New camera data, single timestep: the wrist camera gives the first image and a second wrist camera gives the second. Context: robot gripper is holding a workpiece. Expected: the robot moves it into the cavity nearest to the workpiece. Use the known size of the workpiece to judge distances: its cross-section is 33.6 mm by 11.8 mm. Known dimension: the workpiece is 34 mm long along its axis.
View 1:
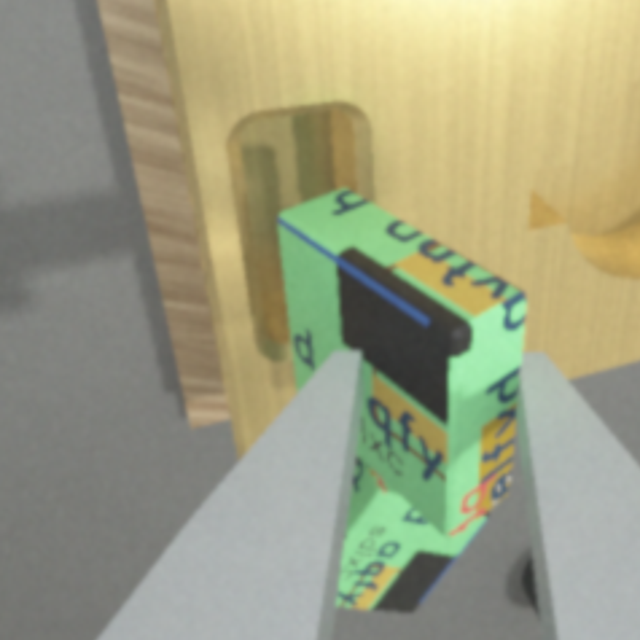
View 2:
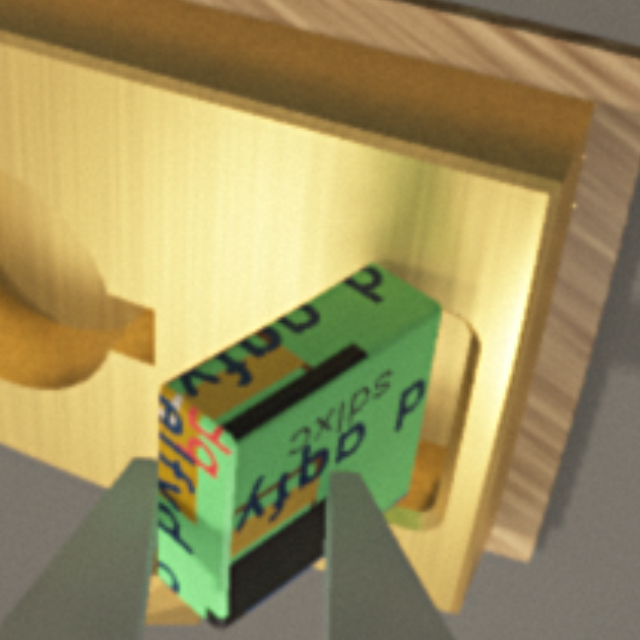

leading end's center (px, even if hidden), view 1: [320, 298]
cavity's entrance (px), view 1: [310, 241]
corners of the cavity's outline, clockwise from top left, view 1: [239, 128], [357, 112], [368, 333], [270, 355]
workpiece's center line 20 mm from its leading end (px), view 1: [410, 366]
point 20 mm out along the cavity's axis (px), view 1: [347, 321]
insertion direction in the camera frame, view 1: [-0.36, -0.47, 0.80]
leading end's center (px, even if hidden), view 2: [392, 383]
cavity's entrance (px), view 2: [392, 418]
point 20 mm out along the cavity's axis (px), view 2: [336, 523]
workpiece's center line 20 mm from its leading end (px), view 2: [279, 459]
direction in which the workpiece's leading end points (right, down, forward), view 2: [0.71, -0.27, 0.65]
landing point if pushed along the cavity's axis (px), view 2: [397, 372]
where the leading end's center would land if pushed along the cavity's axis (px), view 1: [316, 289]
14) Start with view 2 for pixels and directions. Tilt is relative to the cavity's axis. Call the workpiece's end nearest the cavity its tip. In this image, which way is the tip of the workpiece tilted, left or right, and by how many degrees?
Right, 21.3 degrees
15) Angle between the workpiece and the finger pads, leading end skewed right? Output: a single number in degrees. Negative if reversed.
43.1
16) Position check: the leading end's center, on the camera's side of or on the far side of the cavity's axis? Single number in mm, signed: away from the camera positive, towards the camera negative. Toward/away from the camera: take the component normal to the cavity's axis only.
-8.2
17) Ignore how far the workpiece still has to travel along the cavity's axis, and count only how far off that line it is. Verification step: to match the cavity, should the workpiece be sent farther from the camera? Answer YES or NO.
YES
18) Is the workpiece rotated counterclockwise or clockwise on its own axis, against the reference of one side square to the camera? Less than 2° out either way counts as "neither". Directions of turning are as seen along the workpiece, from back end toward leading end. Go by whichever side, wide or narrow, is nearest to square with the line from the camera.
counterclockwise
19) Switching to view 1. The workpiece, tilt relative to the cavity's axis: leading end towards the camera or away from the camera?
towards
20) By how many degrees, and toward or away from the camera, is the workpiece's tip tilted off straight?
6.7 degrees, toward the camera.
